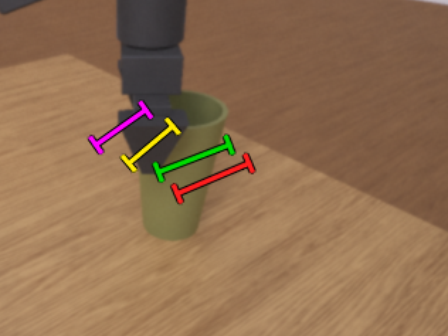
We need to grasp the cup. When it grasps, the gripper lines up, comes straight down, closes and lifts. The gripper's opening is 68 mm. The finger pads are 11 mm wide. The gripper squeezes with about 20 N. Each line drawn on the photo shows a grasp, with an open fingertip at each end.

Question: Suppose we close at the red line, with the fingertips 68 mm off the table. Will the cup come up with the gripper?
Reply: No
